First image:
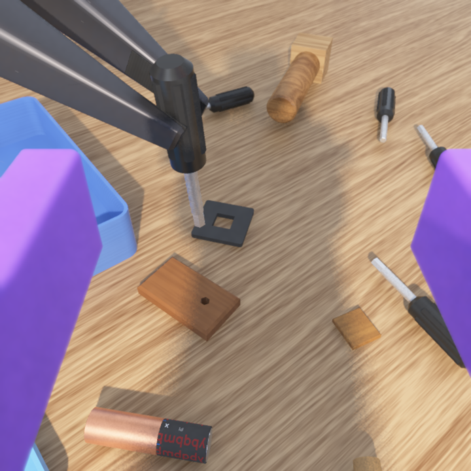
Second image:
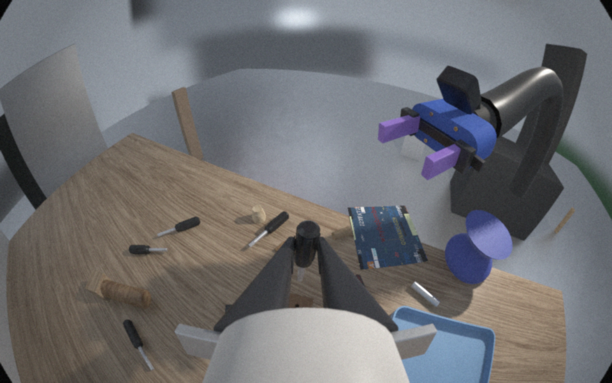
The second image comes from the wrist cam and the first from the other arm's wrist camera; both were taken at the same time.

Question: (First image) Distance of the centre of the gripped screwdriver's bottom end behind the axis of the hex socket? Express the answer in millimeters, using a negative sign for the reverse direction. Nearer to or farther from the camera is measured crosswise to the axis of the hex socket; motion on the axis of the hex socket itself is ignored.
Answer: -6.5
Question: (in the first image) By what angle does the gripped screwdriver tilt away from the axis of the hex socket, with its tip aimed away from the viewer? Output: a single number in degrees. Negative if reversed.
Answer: 4
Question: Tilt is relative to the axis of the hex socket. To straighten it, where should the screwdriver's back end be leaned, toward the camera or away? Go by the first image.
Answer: It should be leaned away from the camera.
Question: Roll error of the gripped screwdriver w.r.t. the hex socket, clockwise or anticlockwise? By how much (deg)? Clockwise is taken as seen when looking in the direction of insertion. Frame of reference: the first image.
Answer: Hard to tell from this view: somewhere between 5° anticlockwise and 36° anticlockwise. I'd look again from closer, or from another side.
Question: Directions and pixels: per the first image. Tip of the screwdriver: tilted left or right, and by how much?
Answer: Right by 4°
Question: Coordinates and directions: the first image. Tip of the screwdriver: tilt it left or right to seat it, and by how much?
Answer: Left by 4°
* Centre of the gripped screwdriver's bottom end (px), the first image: [199, 223]
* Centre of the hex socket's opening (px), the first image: [205, 300]
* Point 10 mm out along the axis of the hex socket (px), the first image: [204, 292]
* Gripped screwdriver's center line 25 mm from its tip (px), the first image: [193, 189]
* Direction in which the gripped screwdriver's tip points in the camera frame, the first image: [0.06, 0.62, 0.78]
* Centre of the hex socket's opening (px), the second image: [297, 305]
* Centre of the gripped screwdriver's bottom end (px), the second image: [299, 279]
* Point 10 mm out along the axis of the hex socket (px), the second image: [296, 303]
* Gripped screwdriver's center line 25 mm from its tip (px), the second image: [301, 268]
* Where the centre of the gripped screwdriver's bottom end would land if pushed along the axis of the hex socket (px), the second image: [301, 303]
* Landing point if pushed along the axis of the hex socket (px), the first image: [206, 309]
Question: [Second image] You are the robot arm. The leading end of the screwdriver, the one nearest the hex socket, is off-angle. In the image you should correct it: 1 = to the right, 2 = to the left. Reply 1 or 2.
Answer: 1
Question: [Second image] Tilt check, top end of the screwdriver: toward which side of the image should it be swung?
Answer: Left
